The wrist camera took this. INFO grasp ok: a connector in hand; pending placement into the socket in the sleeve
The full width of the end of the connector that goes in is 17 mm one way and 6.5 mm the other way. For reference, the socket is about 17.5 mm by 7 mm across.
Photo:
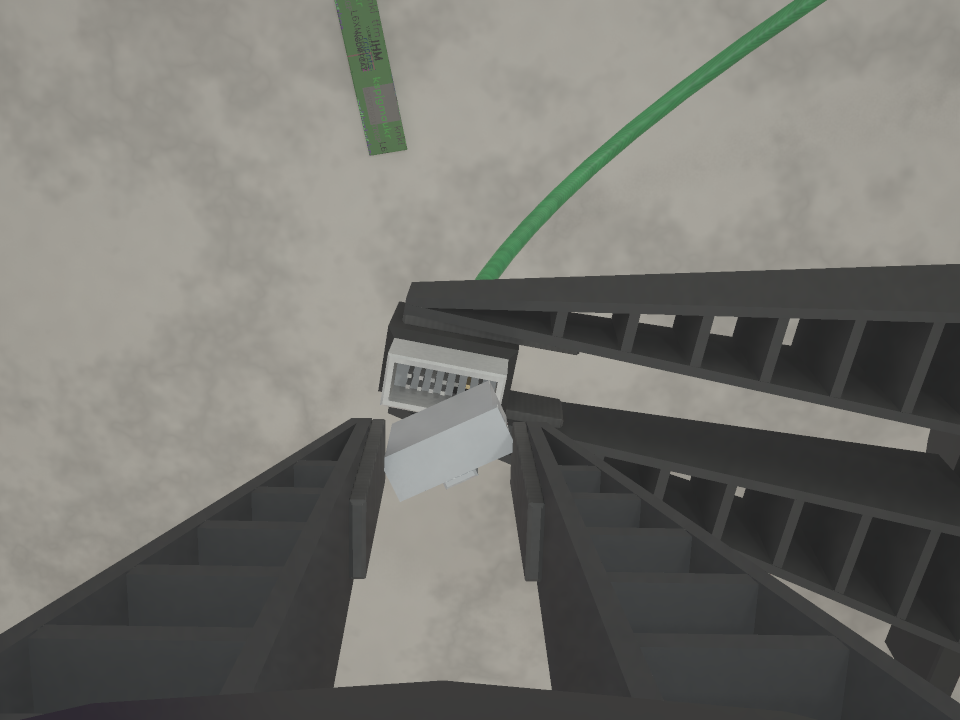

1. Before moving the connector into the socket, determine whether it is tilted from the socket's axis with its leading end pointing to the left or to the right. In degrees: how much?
Left, 3°

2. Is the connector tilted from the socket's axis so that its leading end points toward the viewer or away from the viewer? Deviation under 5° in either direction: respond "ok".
Away

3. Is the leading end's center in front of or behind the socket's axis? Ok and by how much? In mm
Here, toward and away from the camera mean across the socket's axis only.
Behind, 0.8 mm

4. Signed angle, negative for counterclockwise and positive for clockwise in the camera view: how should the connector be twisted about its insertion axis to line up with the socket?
35°

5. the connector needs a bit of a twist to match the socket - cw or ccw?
cw

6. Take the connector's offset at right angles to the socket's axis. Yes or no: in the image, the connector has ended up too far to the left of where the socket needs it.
No

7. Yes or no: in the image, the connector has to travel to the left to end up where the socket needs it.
Yes

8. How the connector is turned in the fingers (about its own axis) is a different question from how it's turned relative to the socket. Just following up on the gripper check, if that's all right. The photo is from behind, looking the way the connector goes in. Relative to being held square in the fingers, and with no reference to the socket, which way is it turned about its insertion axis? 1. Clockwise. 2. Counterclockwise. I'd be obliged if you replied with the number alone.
2

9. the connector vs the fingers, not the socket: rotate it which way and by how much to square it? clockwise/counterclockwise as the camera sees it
clockwise, 26°
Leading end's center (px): (449, 419)
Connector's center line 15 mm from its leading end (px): (448, 449)
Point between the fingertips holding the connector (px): (448, 451)
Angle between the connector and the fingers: 0°
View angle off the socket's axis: 23°
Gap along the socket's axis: 8.6 mm
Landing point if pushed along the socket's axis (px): (453, 398)
